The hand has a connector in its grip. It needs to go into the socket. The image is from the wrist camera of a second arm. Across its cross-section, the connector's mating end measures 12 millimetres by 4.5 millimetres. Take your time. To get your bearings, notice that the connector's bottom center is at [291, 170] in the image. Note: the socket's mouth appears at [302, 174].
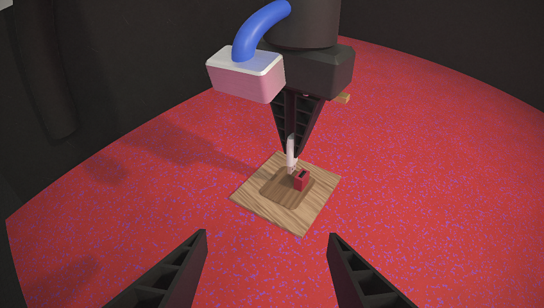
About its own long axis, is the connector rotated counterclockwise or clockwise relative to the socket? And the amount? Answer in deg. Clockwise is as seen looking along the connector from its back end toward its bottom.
Unclear from this view: probably between 15° clockwise and 17° counterclockwise. A closer look or another angle would help.
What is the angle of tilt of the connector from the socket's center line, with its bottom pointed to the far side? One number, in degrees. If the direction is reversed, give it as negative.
-2
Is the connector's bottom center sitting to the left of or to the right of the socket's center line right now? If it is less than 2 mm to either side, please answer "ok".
left
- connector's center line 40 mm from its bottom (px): [292, 141]
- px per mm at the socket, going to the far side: 0.6
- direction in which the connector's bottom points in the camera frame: [0.02, 0.79, 0.61]
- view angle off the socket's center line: 46°
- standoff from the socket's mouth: 2 mm
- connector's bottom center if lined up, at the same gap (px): [302, 172]
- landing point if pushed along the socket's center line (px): [291, 172]
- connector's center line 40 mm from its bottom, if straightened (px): [293, 142]
